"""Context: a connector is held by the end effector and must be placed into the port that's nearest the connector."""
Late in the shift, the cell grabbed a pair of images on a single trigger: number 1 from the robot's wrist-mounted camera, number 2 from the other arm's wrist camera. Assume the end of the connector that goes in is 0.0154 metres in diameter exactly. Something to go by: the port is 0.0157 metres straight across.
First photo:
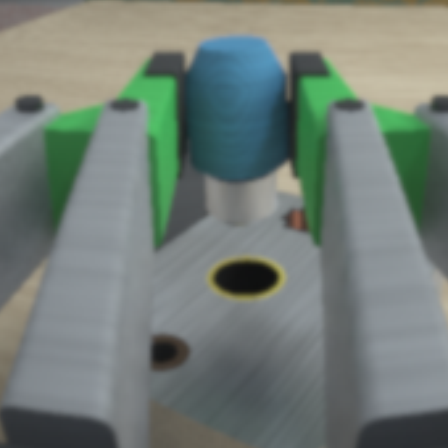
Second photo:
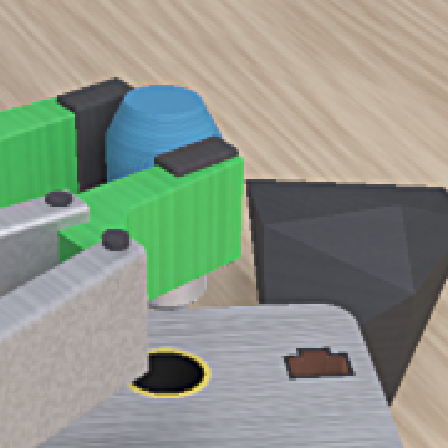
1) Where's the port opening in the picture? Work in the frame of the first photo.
(246, 277)
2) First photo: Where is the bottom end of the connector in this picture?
(242, 214)
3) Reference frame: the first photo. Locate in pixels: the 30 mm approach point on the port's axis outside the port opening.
(244, 163)
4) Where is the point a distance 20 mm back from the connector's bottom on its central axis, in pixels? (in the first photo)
(238, 132)
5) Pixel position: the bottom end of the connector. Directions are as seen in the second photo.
(166, 297)
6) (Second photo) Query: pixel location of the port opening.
(166, 373)
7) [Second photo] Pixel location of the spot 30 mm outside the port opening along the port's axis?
(164, 238)
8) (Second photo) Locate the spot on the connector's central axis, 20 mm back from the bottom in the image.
(165, 201)
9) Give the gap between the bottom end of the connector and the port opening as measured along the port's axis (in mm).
17.0 mm
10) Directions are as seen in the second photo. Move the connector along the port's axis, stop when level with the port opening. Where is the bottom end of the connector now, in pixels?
(167, 371)
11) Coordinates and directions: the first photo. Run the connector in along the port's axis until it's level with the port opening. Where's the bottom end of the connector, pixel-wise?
(244, 275)
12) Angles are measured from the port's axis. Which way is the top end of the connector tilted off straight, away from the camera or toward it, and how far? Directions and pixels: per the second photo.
Away from the camera, 2.2 degrees
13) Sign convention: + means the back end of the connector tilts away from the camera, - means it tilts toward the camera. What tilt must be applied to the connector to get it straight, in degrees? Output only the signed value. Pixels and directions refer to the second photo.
-2.2
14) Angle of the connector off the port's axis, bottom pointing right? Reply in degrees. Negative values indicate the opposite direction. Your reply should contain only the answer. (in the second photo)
0.4
